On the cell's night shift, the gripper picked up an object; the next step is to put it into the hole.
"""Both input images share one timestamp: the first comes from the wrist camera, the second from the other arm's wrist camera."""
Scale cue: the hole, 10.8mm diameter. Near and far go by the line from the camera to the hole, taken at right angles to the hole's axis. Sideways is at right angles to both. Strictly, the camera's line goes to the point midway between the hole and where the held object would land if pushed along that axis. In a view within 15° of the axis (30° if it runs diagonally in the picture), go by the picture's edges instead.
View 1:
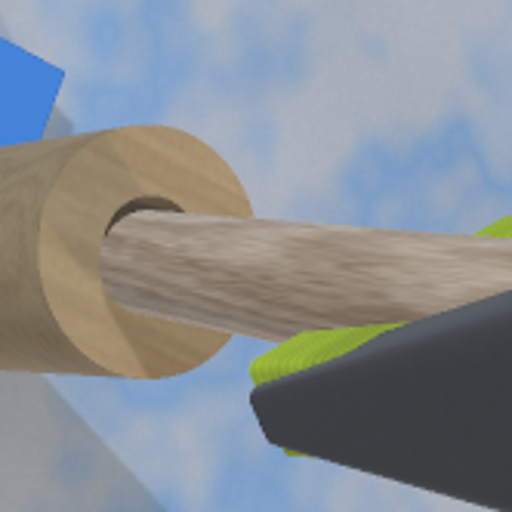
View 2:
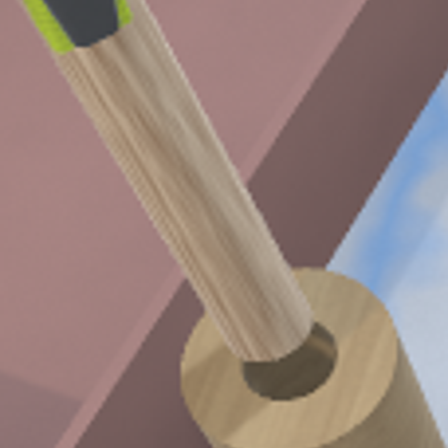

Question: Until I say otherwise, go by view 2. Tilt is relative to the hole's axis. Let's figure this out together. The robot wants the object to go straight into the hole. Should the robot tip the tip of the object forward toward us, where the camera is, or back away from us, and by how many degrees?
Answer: Back away from us, 9 degrees.

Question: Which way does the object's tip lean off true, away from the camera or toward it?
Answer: Toward

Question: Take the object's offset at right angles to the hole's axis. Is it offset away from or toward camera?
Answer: Away

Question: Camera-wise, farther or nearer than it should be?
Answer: Farther
